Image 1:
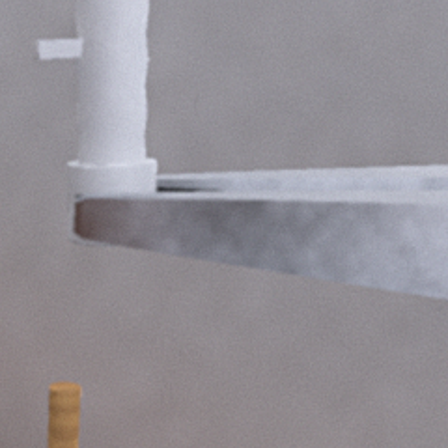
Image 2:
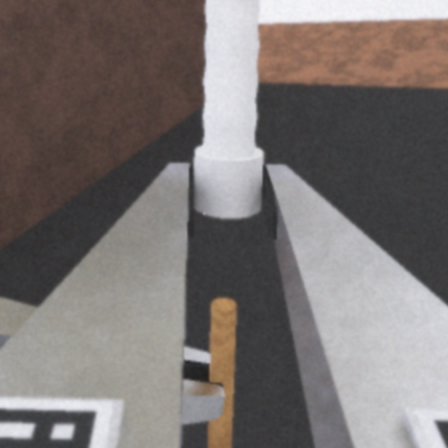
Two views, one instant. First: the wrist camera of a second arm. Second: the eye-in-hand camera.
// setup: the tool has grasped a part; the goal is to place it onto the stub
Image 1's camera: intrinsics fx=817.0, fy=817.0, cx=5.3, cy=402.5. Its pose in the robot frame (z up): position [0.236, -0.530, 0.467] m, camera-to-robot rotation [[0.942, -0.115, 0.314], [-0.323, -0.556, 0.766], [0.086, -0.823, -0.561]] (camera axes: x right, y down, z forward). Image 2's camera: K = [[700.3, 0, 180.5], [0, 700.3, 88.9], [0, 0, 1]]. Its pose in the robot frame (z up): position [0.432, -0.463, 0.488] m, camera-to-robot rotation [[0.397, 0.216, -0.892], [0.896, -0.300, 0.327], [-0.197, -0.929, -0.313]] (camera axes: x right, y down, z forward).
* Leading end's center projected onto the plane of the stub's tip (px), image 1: (102, 389)
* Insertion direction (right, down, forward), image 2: [-0.01, 0.97, 0.23]
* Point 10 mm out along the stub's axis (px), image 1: (67, 336)
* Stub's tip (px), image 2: (223, 304)
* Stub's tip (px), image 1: (65, 387)
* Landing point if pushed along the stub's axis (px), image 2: (224, 320)
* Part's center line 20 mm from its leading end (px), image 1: (111, 117)
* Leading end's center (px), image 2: (227, 207)
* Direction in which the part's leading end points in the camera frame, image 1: [0.05, 0.93, 0.37]
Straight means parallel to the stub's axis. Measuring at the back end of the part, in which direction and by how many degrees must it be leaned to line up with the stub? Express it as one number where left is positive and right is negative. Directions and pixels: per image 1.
-3°
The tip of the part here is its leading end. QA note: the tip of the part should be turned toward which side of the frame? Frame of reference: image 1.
Left
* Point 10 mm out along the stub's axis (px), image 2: (225, 266)
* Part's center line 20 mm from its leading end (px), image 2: (229, 120)
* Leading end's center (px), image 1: (111, 238)
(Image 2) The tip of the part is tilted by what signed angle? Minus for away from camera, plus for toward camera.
+3°
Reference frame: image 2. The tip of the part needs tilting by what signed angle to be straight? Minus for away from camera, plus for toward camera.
-3°
